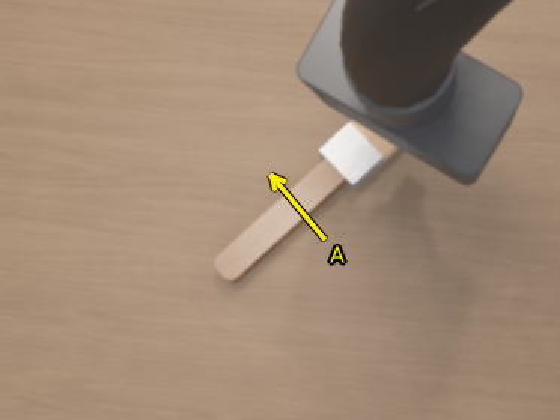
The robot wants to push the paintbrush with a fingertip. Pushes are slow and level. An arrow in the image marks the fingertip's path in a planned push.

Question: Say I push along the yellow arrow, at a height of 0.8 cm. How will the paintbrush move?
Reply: It slides, and turns clockwise by about 30° (seen from above).
